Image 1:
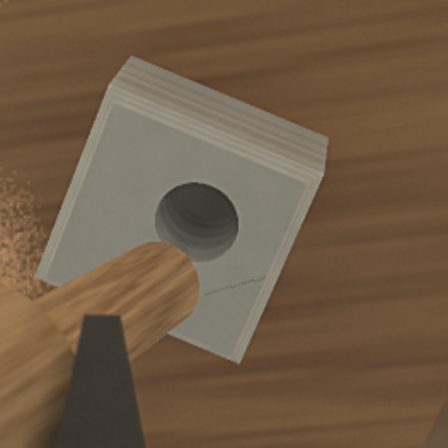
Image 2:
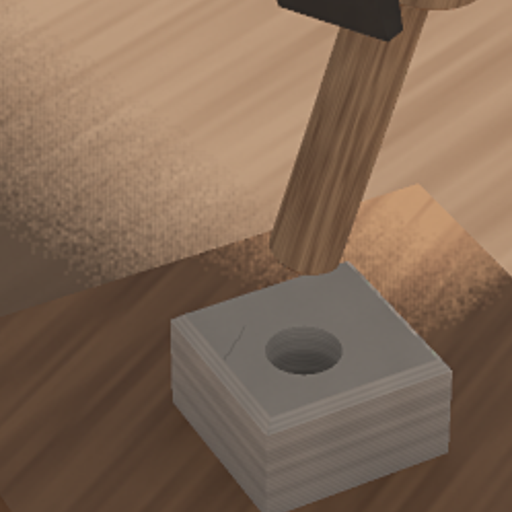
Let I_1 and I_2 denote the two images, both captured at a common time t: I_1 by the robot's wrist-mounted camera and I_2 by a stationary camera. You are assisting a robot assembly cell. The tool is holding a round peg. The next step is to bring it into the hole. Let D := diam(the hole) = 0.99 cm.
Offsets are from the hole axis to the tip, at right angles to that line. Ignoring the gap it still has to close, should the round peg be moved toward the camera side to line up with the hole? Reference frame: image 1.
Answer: Yes
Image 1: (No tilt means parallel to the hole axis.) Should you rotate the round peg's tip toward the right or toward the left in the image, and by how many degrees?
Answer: Toward the left, 13.0°
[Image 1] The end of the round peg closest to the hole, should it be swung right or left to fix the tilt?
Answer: It should be swung left.
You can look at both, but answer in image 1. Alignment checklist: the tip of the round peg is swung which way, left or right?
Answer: right
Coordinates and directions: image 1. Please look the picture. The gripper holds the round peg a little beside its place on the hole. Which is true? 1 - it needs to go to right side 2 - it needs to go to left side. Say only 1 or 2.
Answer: 1
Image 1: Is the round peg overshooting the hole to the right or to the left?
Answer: left
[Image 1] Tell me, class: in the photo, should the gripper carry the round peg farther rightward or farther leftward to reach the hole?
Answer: It should carry it farther rightward.
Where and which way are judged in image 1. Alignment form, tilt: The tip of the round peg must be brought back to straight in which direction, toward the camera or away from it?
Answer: The tip must be brought back 7.5° toward the camera.
